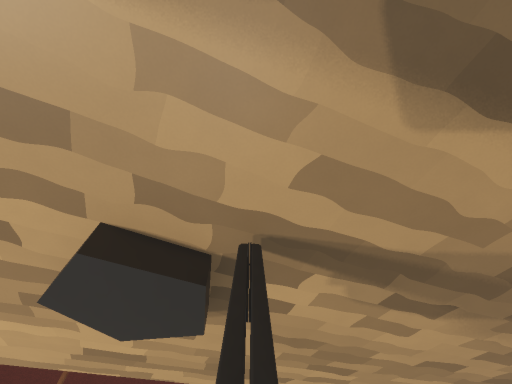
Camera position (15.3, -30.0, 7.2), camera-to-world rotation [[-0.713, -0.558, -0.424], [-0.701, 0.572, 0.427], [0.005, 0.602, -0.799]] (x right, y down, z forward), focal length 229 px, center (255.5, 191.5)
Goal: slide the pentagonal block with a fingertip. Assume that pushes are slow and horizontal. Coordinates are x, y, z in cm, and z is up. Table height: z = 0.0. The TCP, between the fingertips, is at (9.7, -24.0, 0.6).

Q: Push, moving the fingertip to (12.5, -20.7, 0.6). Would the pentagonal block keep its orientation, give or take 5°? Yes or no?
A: No

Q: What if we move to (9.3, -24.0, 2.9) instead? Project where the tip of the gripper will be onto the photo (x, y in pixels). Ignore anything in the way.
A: (257, 303)

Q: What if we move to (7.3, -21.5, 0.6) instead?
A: (250, 290)
